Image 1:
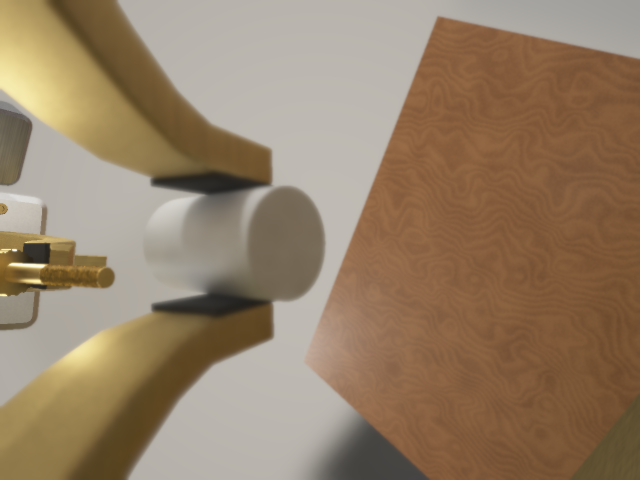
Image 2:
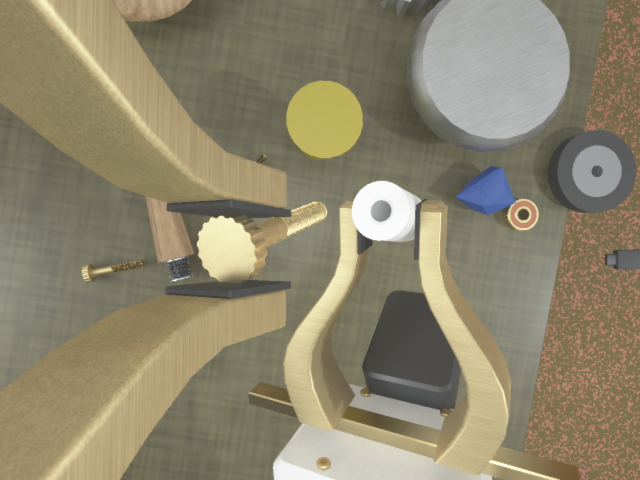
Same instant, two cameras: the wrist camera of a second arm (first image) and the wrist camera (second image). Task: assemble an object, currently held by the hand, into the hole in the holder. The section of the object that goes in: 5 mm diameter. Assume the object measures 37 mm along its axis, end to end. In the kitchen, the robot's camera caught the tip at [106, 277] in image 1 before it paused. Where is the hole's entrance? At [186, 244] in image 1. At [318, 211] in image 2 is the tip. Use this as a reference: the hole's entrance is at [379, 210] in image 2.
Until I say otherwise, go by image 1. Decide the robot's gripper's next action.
Tilt the object's tail end 15° away from the camera, pivoting on its tip. Move the object 8 mm up in the image and 2 mm away from the camera. Then guide it straight in.
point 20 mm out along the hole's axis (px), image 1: [133, 245]
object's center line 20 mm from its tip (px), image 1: [47, 274]
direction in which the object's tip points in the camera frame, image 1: [0.92, 0.00, -0.39]
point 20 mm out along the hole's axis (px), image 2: [356, 203]
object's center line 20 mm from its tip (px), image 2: [276, 229]
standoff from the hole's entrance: 27 mm
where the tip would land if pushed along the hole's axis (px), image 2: [355, 218]
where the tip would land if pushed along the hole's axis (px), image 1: [173, 283]

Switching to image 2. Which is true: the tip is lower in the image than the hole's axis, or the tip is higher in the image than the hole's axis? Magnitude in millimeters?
4 mm lower

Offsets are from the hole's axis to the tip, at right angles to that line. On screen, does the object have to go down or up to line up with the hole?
Up
